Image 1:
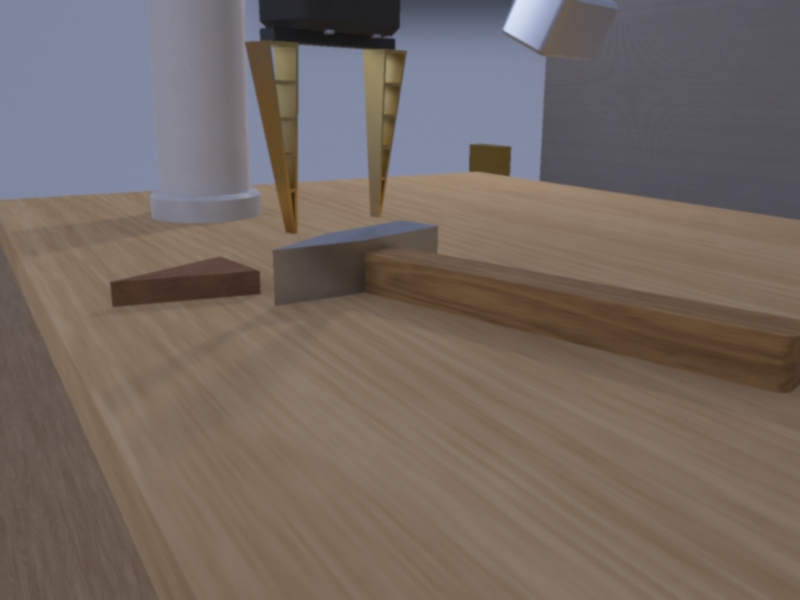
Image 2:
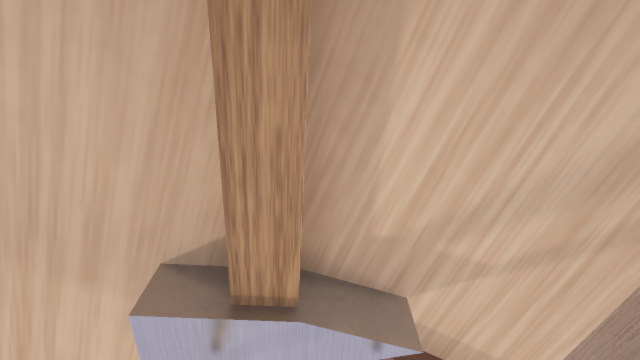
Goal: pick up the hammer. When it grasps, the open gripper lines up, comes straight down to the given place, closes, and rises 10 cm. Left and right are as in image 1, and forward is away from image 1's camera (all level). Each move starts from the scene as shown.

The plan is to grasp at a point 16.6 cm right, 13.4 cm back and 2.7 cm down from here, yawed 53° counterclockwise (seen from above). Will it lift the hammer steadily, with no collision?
No

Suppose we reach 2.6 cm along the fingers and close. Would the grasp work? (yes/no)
no

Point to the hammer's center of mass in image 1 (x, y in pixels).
(384, 262)

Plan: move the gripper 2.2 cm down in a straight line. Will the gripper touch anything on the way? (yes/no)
yes

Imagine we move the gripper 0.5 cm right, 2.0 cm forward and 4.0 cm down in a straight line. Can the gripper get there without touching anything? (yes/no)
no

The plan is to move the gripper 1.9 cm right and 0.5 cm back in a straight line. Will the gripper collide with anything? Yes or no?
No
